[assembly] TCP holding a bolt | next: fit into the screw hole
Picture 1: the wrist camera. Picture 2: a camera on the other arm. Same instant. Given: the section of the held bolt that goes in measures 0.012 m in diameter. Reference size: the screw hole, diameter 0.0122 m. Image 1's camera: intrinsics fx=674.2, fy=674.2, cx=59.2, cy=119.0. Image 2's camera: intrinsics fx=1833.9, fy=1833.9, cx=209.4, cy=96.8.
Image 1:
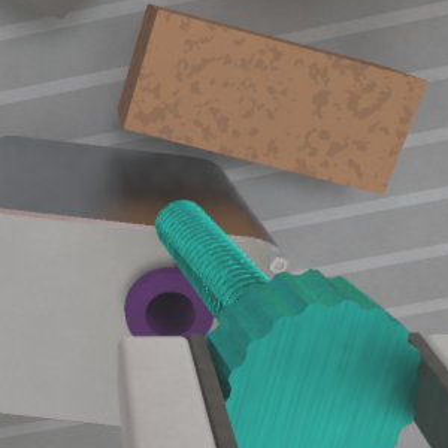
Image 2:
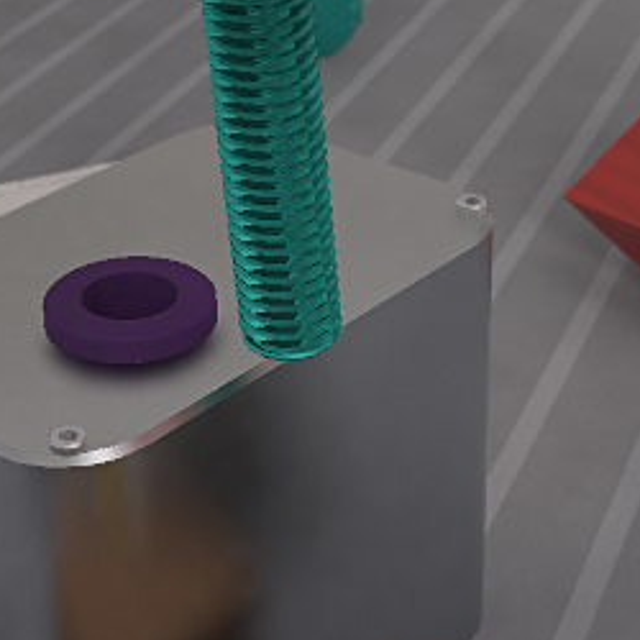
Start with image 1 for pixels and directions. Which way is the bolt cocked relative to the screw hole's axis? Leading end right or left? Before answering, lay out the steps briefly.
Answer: Leading end at (179, 223)
50 mm back along its center line: (277, 341)
If it were straight, that would be at (232, 347)
The difference has a component of 45.4 px right
At about 6.5 px/mm, that's 45.4 / 6.5 = 7.0 mm
Its tail end leans asin(7.0 / 50) = 8° that way, so its leading end points left
Answer: Left
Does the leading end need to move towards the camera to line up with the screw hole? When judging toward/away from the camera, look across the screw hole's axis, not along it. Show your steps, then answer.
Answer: Image 1: leading end at (179, 223), screw hole at (170, 314)
Image 2: leading end at (291, 331), screw hole at (129, 295)
Let g be the gap along the axis, d the offset away from image 1's camera, and s the offset to the right in image 1
s ≈ 9.0 mm
In image 1 it looks -18.6 mm out along the axis: 0.51 g + 0.86 d - 0.04 s = -18.6
In image 2 it looks -5.4 mm out along the axis: 0.88 g + 0.17 d - 0.45 s = -5.4
Solving: g = 2.9 mm, d = -22.9 mm
Answer: No
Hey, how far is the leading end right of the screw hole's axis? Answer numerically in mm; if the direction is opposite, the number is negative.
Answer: 9.0
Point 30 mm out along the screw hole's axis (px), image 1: (193, 393)
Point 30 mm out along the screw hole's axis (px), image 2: (115, 69)
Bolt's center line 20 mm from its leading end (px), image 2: (276, 185)
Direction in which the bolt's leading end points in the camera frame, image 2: [0.11, 0.86, 0.49]
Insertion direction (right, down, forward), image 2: [0.04, 0.92, 0.38]
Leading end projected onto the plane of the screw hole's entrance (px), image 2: (292, 353)
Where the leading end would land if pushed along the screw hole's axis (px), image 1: (177, 218)
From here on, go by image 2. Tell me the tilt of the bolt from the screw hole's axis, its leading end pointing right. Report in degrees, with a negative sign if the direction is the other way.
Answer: 4
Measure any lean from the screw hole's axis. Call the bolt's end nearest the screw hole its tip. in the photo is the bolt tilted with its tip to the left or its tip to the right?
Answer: right
